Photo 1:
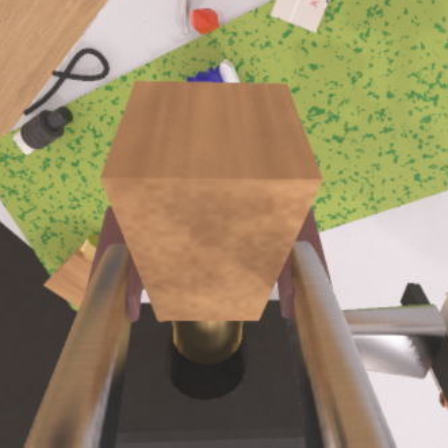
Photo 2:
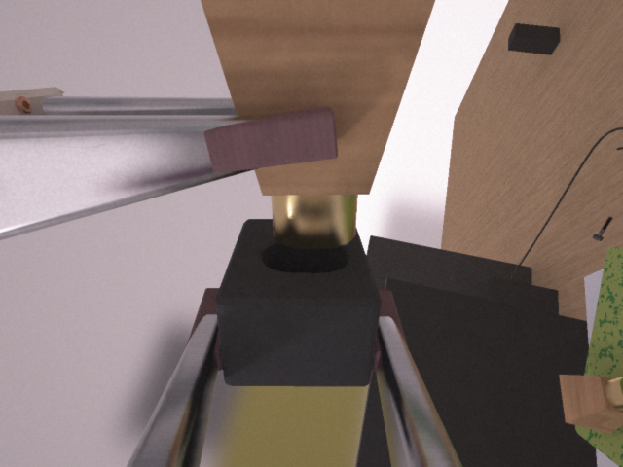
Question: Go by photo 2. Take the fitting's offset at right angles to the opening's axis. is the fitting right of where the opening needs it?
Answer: yes

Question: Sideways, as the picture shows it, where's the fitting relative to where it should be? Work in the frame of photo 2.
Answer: Too far right

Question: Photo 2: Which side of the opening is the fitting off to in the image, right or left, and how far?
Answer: Right, 3 mm

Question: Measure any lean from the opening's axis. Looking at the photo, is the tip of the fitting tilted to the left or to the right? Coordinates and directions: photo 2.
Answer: To the right.

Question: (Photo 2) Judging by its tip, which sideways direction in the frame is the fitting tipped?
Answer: Right
